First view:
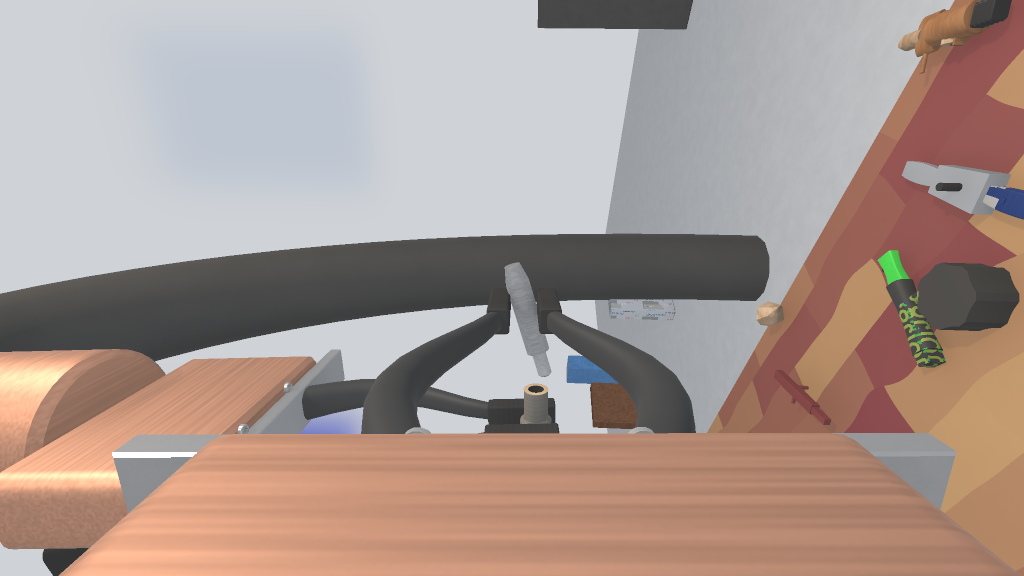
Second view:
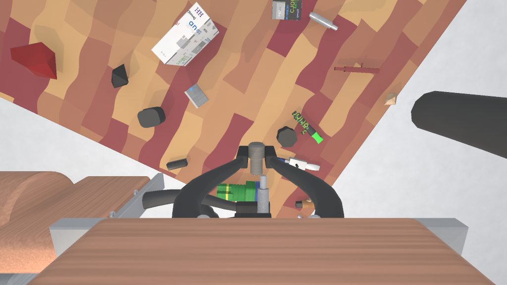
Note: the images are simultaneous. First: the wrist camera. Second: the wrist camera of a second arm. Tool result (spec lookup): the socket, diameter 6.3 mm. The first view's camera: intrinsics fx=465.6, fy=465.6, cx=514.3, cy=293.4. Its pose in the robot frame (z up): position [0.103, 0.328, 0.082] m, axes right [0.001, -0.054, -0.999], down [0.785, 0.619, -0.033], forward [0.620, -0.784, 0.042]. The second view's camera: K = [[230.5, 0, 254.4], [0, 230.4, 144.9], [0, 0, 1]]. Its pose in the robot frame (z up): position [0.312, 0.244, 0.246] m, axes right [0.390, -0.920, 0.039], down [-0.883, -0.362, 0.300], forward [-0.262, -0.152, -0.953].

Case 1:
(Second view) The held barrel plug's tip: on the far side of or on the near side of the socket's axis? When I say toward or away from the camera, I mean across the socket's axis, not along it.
far side
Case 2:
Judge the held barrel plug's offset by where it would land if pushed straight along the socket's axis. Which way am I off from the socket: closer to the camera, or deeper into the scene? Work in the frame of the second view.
Deeper into the scene.
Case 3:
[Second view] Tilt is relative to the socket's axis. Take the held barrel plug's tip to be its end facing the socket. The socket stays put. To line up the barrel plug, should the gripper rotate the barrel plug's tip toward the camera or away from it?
Rotate the tip 16° toward the camera.
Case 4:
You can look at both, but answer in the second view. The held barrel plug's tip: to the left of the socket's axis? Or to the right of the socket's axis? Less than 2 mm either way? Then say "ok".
right
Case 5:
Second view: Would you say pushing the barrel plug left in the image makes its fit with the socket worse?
No
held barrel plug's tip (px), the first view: (545, 374)
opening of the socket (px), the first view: (536, 389)
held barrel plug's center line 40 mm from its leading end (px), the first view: (517, 282)
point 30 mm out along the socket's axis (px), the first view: (536, 316)
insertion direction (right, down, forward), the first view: [0.01, 0.96, 0.26]
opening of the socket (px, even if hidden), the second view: (256, 172)
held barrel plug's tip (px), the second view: (263, 175)
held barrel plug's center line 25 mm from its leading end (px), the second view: (263, 206)
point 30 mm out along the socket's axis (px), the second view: (256, 206)
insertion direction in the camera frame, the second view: [0.00, -0.96, -0.27]
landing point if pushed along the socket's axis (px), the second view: (263, 170)
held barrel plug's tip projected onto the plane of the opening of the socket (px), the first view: (545, 382)
